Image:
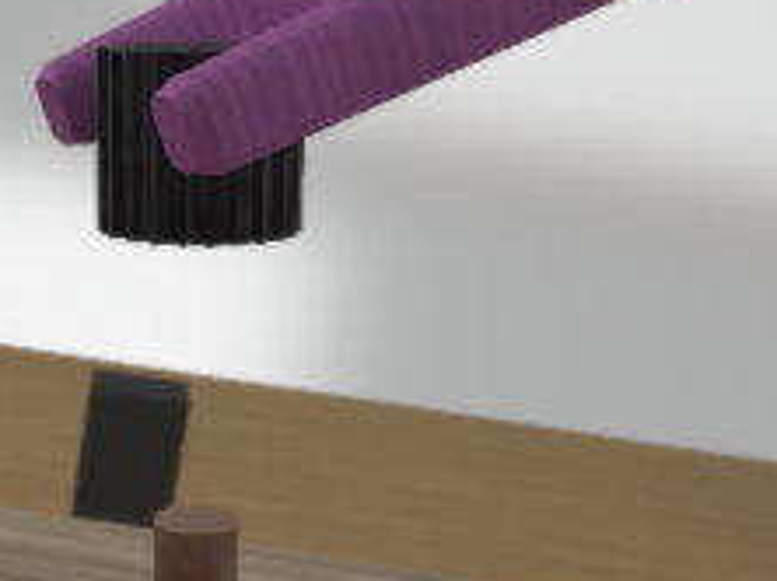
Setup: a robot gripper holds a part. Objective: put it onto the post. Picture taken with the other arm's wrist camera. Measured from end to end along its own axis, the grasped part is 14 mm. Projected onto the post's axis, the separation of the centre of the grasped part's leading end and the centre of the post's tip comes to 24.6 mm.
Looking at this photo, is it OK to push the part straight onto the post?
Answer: Yes. It's lined up and straight, so push it straight on.
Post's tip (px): (196, 519)
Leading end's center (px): (198, 229)
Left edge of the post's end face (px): (153, 518)
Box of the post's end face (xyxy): [153, 505, 238, 534]
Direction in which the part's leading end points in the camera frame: [0.01, 0.97, 0.25]
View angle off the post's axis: 70.0°
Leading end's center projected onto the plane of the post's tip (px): (196, 519)
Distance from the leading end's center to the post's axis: 0.0 mm
